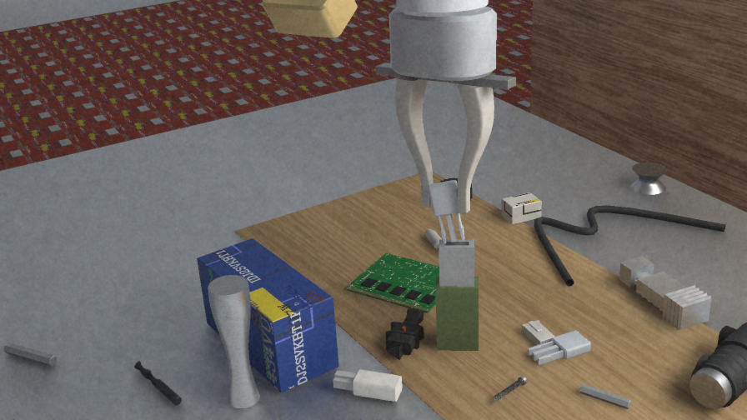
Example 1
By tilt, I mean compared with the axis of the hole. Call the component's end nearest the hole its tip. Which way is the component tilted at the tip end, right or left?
Right
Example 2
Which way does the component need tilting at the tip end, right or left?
Left
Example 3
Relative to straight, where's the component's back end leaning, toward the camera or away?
It's leaning away from the camera.
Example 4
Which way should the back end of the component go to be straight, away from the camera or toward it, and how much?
Toward the camera, 5 degrees.
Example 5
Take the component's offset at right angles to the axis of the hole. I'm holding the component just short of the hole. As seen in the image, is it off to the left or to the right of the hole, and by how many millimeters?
To the left, 1.6 mm
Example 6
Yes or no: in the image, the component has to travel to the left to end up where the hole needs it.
No
